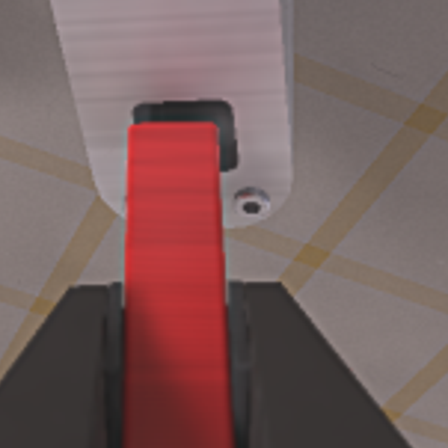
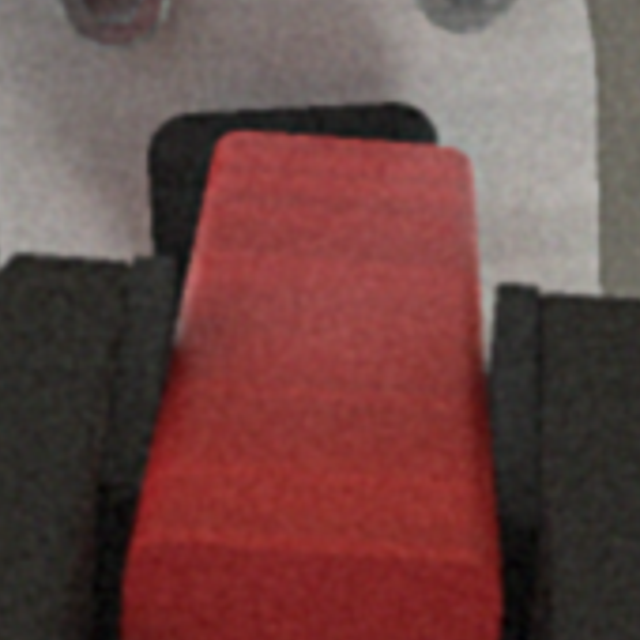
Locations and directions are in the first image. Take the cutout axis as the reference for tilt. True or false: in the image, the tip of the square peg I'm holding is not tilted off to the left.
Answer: False
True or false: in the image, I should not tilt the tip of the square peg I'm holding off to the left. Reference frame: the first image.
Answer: True
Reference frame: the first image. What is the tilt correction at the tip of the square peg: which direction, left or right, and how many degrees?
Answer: Right, 5°
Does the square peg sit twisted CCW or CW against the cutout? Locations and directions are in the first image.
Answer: It sits twisted 6° CW.
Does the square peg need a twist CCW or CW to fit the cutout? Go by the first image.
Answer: It needs a 6° twist CCW.
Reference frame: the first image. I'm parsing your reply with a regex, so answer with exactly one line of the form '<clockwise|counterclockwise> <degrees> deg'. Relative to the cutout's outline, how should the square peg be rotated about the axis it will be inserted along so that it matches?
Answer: counterclockwise 6 deg
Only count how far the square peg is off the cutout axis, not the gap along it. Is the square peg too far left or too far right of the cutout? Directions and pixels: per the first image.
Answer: left
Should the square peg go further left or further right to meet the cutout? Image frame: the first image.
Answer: right
